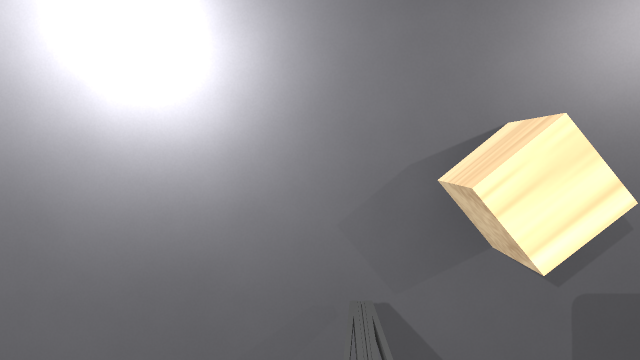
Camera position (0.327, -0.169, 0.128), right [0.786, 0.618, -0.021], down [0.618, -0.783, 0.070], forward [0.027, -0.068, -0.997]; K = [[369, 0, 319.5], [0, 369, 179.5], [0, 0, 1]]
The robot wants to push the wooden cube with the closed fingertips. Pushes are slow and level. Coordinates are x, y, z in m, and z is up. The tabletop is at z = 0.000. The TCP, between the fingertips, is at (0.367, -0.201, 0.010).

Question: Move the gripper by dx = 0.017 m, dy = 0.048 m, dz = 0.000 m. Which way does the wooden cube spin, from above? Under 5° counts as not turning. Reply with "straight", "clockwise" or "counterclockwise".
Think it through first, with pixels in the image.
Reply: The push goes from (360, 306) to (497, 224).
In the image, it goes mostly right.
The center of mass is at (523, 190). Projected to the push's height, it's at (515, 188).
The push's line passes below the center of mass.
Pushing right, below the center of mass, turns it counterclockwise.
Answer: counterclockwise

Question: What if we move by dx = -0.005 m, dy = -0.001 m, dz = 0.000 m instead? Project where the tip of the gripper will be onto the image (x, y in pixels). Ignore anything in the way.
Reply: (346, 299)

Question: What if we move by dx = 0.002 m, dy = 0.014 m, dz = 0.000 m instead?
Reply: (391, 277)

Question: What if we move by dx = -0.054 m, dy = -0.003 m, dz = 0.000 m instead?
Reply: (226, 211)
